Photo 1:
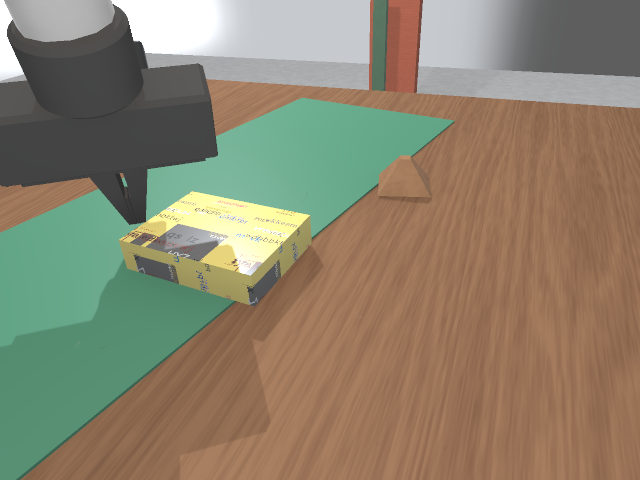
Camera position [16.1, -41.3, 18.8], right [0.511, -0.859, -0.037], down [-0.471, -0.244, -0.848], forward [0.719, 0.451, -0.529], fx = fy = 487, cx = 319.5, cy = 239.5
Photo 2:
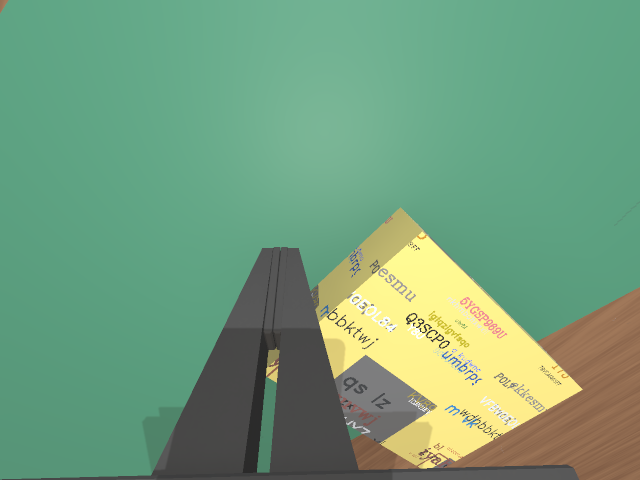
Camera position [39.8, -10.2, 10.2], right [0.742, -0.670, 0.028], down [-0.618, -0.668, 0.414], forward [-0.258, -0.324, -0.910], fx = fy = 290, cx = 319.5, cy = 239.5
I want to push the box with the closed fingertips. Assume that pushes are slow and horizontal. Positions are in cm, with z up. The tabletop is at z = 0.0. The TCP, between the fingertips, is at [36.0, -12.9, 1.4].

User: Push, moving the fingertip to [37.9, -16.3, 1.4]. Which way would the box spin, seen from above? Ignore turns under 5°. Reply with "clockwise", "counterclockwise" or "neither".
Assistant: clockwise
